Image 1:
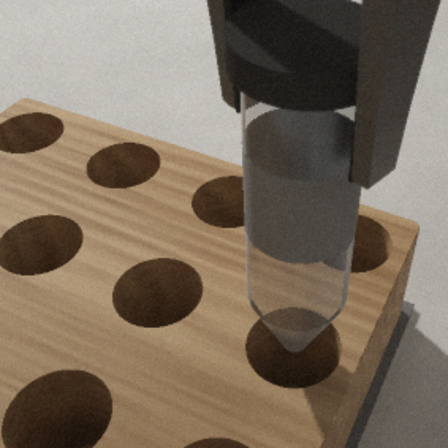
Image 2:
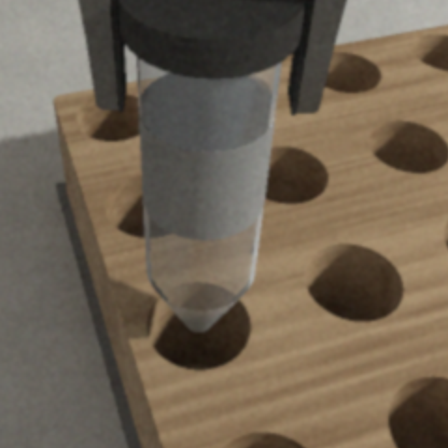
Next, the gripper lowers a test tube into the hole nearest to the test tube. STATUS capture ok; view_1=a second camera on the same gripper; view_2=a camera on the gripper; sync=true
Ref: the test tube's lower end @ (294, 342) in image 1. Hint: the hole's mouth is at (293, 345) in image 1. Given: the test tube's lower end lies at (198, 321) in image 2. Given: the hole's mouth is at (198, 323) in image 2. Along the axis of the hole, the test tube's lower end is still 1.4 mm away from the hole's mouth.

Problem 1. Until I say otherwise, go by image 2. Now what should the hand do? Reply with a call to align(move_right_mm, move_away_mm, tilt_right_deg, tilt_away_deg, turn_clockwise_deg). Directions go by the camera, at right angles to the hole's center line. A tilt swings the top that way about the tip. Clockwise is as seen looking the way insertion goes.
align(0.1, 0.2, 0, 0, 0)
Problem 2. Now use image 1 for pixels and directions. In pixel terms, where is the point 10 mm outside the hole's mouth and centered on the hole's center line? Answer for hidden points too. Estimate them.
(294, 326)
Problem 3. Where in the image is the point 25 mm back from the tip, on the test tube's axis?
(297, 290)
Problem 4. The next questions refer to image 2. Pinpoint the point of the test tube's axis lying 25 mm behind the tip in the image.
(200, 266)
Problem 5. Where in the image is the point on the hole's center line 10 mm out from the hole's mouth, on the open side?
(199, 303)
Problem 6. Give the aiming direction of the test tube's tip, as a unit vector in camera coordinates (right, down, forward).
[-0.02, 0.72, 0.70]
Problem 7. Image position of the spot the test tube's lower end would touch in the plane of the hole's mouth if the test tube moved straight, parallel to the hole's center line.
(198, 324)
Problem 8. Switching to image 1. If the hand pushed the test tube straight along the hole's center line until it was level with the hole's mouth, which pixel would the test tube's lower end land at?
(294, 345)
